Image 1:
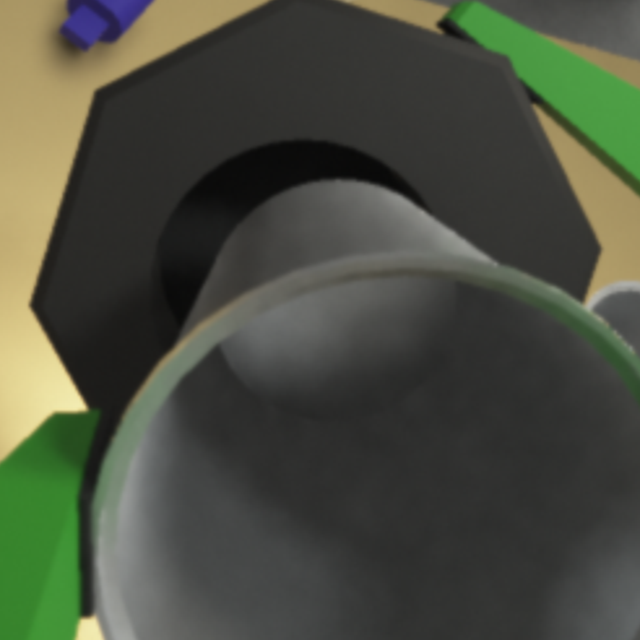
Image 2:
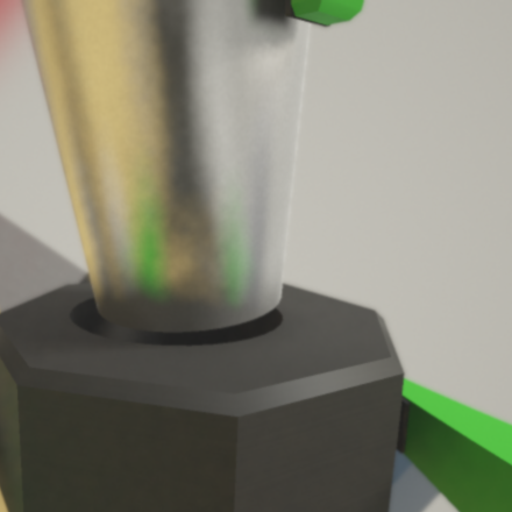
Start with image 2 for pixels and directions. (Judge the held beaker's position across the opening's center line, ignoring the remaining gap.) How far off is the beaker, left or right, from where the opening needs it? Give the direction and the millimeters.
2.7 mm right

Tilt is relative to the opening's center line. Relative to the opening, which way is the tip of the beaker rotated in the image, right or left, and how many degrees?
Right, 5 degrees

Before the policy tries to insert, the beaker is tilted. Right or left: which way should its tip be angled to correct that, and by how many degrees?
Left, 5 degrees

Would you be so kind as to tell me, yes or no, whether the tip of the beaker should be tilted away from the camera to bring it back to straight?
No

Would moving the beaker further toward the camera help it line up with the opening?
No
